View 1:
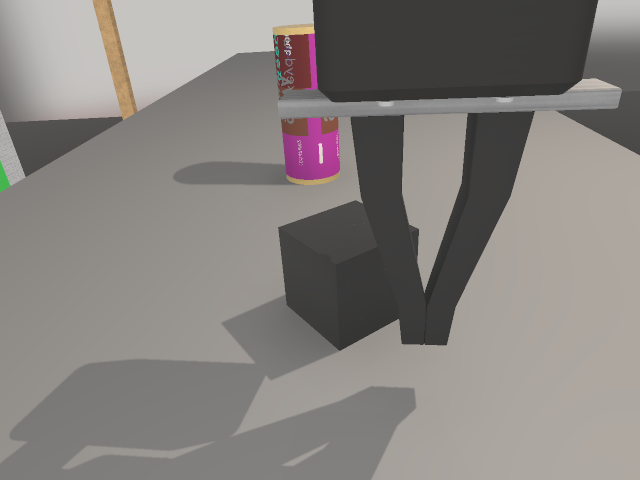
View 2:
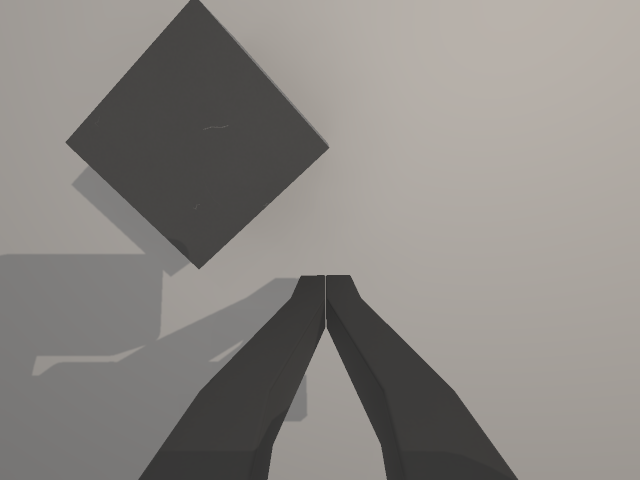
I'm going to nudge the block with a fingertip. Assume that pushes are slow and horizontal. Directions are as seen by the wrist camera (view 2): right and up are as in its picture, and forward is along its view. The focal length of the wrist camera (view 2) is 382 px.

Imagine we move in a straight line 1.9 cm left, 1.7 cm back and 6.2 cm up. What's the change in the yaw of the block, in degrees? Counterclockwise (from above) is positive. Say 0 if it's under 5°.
37

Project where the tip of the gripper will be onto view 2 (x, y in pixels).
(269, 105)

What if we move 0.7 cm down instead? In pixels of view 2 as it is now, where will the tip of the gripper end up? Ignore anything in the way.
(325, 308)
